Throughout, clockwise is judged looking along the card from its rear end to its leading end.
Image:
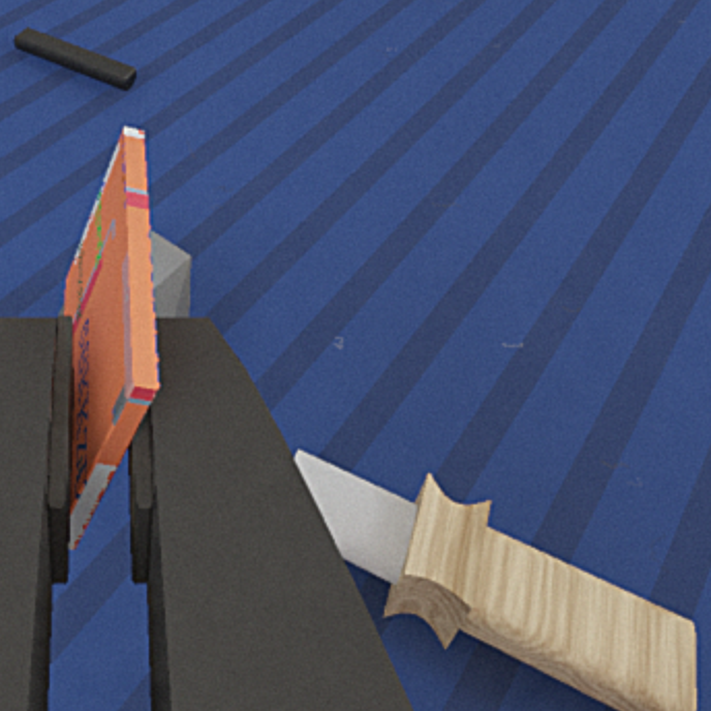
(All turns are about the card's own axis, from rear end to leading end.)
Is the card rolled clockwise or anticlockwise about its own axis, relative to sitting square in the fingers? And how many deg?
16° clockwise
